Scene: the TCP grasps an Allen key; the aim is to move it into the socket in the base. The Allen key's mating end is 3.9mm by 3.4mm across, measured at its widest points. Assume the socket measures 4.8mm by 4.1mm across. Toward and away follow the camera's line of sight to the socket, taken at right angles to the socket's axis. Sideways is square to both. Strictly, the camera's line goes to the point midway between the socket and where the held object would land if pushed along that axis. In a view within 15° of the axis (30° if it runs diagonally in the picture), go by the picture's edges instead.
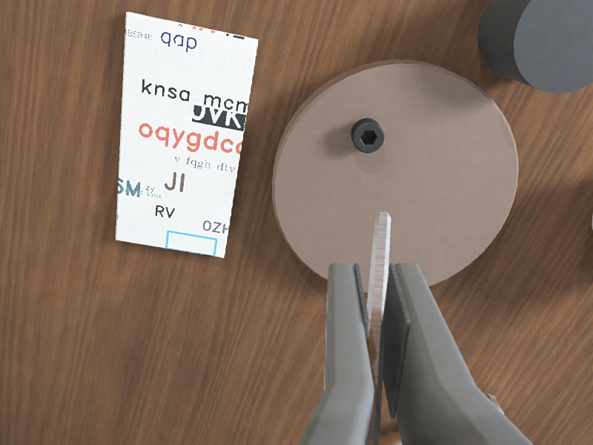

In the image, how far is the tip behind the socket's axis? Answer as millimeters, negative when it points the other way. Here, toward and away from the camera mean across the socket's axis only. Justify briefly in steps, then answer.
Tip at (383, 217), socket at (368, 138)
Gap along the axis ≈ 30.3 mm
Pushed straight in, it lands at (365, 175)
Its miss has a component of 32.2 px away from the viewer
Scale that way ≈ 3.11 px/mm
Offset = 32.2 / 3.11 = 10.4 mm
So: 10.4
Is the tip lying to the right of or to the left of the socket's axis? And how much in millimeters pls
Left, 5.8 mm
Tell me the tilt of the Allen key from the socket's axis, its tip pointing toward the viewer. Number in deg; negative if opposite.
6
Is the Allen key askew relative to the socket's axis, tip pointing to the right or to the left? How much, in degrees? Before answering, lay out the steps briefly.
Tip at (383, 217)
30 mm back along its center line: (376, 305)
If it were straight, that would be at (410, 281)
The difference has a component of 41.8 px to the left
At about 5.06 px/mm, that's 41.8 / 5.06 = 8.3 mm
Its rear end leans asin(8.3 / 30) = 16° that way, so its tip points to the right
So: Right, 16°
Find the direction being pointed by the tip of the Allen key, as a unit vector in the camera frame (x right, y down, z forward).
[0.18, -0.60, 0.78]
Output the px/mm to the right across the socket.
3.4
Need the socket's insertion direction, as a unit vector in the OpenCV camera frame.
[-0.02, -0.43, 0.90]
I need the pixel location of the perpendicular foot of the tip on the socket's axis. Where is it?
(388, 172)
